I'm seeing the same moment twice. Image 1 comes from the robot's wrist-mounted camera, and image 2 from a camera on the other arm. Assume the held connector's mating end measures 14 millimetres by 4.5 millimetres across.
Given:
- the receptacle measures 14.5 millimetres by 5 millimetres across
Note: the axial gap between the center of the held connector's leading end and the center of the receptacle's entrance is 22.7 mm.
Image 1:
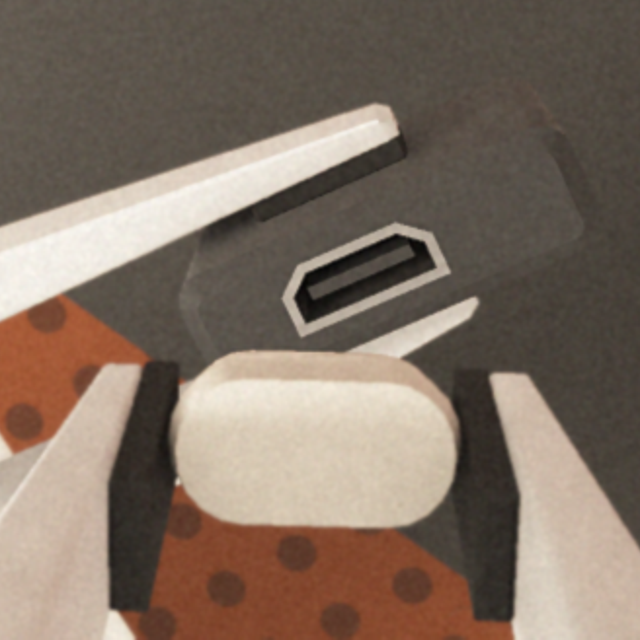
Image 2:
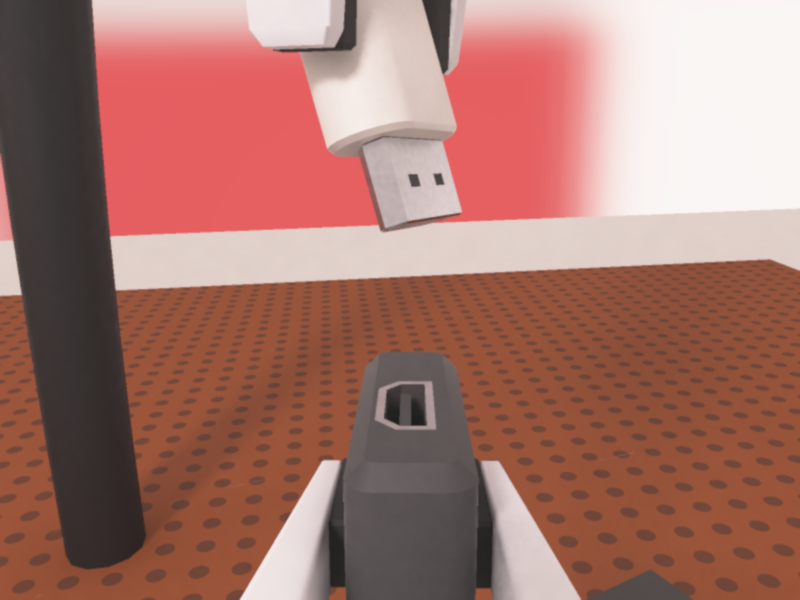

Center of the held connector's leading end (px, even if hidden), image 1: x=312, y=403
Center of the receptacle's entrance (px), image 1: x=360, y=274
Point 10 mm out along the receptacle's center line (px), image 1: x=361, y=309
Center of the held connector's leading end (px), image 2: x=419, y=224
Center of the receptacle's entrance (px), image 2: x=405, y=403
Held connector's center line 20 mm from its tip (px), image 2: x=369, y=44
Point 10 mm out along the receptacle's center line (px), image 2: x=405, y=325
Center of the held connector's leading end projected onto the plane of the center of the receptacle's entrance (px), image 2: x=419, y=420
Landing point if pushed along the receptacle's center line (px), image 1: x=318, y=310
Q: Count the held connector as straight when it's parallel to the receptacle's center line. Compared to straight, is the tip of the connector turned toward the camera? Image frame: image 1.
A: No
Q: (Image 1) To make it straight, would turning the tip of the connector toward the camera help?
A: Yes
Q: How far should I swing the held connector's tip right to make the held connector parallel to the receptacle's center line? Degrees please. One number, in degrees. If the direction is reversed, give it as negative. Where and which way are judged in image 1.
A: 1
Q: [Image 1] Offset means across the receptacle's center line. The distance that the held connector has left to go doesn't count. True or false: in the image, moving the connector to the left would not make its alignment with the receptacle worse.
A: False
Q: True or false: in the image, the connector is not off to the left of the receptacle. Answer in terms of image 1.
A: False
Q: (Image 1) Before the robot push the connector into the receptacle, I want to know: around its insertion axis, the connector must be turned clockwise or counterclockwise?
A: Counterclockwise
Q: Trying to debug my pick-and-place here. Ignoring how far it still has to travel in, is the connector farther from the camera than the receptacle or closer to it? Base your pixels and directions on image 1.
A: Farther
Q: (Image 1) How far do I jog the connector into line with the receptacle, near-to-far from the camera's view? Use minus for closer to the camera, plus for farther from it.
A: -3.8 mm
